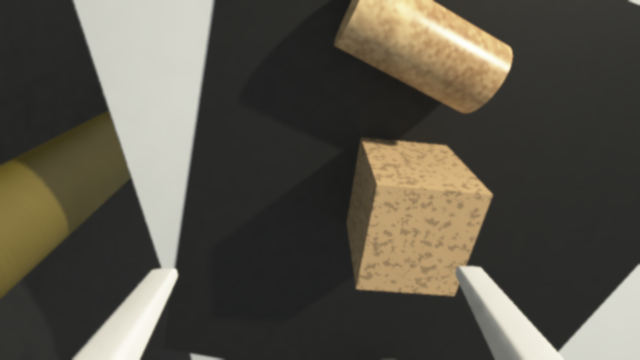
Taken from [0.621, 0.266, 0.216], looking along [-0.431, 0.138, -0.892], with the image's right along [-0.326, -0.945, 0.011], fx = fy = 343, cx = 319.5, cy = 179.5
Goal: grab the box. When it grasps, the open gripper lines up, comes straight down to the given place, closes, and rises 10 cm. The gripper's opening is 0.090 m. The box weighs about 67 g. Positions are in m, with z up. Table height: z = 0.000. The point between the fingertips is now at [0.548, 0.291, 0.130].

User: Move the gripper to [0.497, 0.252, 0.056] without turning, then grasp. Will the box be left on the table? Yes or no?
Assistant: No

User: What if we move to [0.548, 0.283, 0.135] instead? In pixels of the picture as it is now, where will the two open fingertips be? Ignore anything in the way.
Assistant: [194, 277] and [487, 274]

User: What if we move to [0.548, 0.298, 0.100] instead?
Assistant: [189, 225] and [412, 224]
